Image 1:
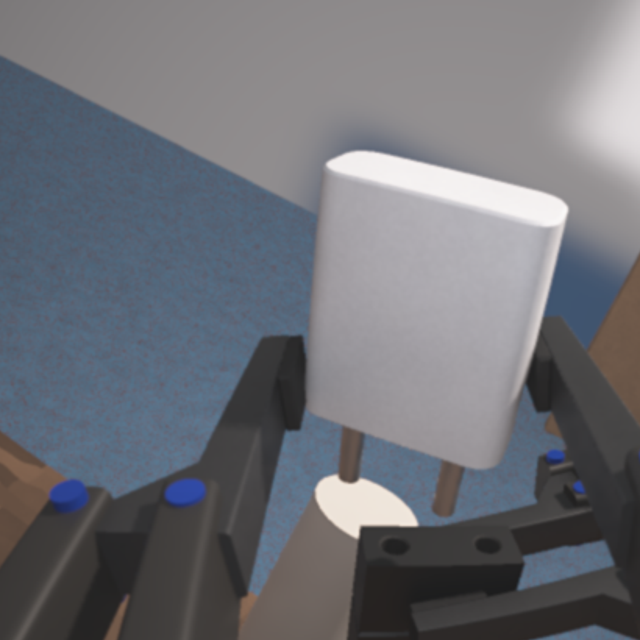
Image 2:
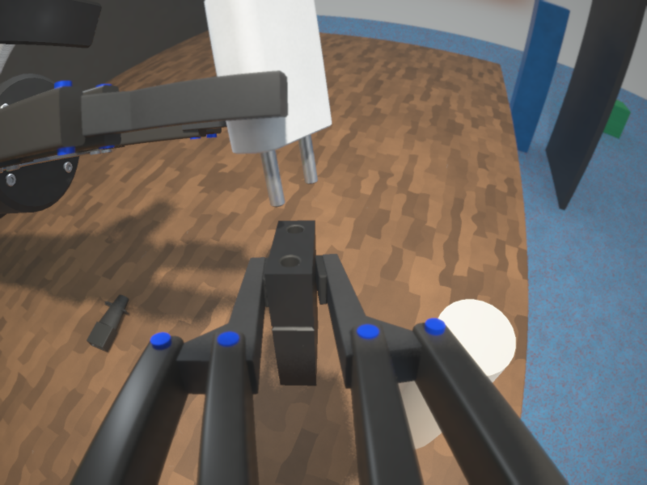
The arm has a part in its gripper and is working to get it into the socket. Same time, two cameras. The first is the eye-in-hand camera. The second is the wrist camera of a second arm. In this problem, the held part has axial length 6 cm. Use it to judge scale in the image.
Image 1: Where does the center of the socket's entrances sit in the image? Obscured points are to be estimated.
[441, 545]

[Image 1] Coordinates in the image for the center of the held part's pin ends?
[395, 494]

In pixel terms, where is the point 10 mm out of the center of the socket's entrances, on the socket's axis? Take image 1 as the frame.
[450, 505]

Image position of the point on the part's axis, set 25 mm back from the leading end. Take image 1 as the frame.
[412, 385]

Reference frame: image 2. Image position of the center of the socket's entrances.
[292, 243]

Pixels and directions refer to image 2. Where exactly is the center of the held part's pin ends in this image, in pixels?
[295, 192]

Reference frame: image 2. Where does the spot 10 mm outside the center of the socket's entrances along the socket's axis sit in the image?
[290, 213]

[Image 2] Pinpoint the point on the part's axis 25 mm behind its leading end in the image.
[282, 113]

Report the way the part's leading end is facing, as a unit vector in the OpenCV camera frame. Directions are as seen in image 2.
[0.14, 0.87, 0.46]

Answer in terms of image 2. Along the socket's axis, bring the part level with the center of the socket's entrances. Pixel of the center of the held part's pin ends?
[297, 227]

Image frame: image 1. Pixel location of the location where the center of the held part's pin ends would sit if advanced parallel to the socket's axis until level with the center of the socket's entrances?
[387, 542]

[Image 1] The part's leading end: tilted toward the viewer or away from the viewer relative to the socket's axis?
Away

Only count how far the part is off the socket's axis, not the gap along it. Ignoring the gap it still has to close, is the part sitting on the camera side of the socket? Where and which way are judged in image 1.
Yes

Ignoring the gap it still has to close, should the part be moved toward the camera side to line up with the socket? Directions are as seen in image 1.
No

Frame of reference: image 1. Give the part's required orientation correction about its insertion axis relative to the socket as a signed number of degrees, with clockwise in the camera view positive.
-29°

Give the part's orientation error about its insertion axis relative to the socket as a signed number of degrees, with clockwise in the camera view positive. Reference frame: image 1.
29°

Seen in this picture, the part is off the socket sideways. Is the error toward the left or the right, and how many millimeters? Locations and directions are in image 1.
Toward the left, 10.6 mm

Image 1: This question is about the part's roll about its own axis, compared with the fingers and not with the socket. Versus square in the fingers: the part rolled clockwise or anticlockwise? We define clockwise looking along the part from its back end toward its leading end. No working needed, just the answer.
Clockwise
